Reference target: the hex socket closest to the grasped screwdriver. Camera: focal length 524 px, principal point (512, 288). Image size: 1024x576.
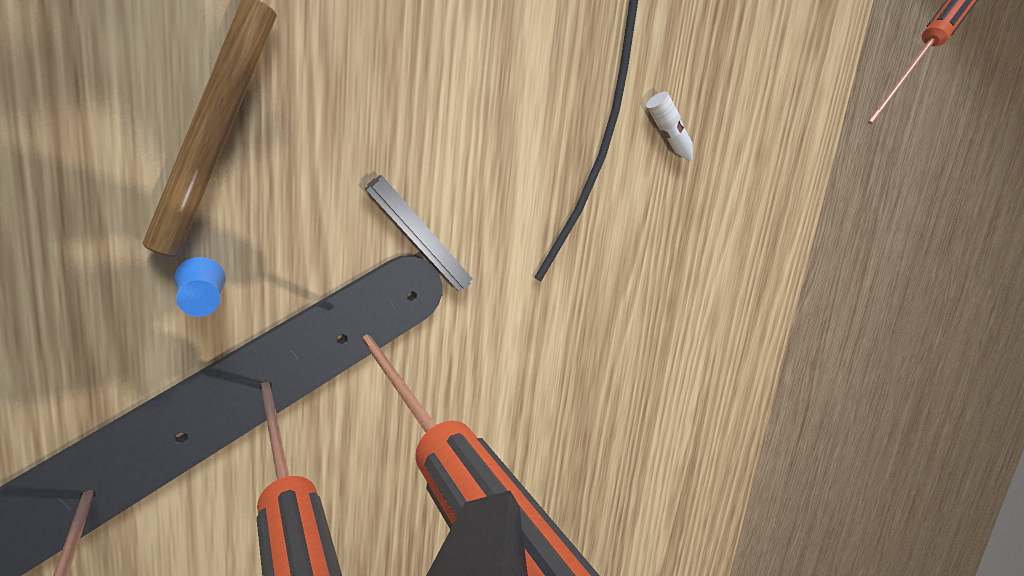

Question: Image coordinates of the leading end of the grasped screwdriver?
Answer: (366, 338)
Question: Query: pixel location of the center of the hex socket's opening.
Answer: (342, 339)
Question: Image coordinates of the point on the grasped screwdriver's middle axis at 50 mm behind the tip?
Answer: (410, 400)
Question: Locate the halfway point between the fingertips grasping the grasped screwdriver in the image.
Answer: (511, 537)
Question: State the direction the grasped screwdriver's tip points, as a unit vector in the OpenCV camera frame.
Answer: [-0.48, -0.26, 0.84]
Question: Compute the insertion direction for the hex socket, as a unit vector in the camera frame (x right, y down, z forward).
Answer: [-0.48, -0.26, 0.84]
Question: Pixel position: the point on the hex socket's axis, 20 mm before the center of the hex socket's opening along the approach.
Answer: (353, 358)
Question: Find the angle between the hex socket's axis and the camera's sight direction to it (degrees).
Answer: 23°
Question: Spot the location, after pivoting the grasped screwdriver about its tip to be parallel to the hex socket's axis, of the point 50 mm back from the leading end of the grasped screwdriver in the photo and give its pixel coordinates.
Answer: (410, 400)
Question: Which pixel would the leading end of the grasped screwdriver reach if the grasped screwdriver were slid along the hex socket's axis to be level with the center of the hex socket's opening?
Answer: (351, 317)
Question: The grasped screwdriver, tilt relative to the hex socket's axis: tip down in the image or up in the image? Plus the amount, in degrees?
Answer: 0°
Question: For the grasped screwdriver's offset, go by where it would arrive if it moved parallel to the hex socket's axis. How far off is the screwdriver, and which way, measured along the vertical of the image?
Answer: 8.7 mm toward the top
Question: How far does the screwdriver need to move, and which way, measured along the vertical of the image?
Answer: 8.7 mm toward the bottom
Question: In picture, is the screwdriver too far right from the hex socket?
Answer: Yes
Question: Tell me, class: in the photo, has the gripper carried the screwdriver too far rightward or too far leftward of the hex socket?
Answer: It has carried it too far rightward.
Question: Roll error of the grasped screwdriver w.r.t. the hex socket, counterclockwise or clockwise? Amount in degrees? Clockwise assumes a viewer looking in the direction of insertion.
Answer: Can't tell exactly from this view: somewhere between 21° clockwise and 9° counterclockwise. A closer look or another angle would help.
